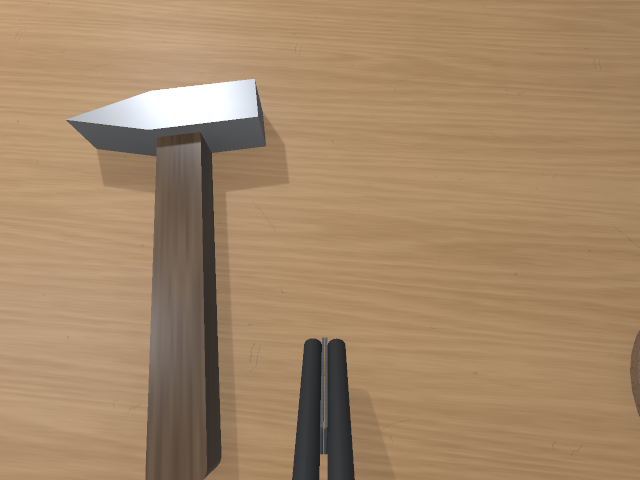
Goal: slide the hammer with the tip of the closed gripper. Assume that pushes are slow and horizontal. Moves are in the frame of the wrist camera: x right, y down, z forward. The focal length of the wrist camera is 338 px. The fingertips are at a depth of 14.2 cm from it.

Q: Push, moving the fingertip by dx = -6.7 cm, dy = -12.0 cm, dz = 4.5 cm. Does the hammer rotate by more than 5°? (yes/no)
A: yes

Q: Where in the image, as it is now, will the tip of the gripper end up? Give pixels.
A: [202, 105]

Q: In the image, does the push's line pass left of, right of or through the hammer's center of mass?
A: Right of it

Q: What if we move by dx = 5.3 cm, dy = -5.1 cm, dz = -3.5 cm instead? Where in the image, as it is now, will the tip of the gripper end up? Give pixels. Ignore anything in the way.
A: [494, 223]

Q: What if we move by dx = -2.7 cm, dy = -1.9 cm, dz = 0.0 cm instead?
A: [260, 305]

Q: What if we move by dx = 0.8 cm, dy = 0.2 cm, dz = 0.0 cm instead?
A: [343, 353]
